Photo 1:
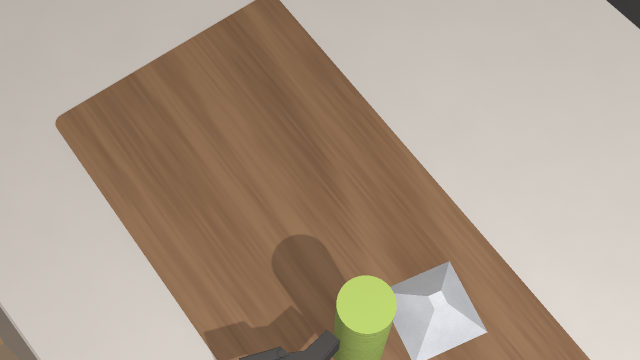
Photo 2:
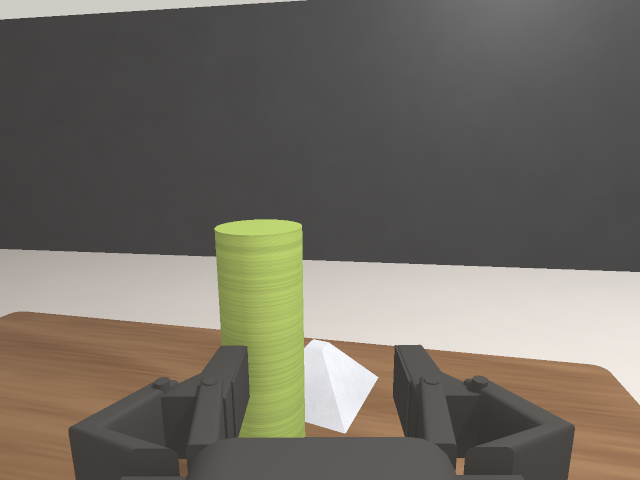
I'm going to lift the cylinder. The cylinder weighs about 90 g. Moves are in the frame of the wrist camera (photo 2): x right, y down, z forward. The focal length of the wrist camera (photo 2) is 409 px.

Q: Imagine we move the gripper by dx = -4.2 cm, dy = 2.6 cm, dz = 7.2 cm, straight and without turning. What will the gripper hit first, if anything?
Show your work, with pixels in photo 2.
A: Path of the gripper's tip: (321, 371) to (245, 375)
Height above the table: 5.4 cm to 1.4 cm
After 0.1 cm, a finger hits the cylinder at (245, 346).
Answer: The cylinder
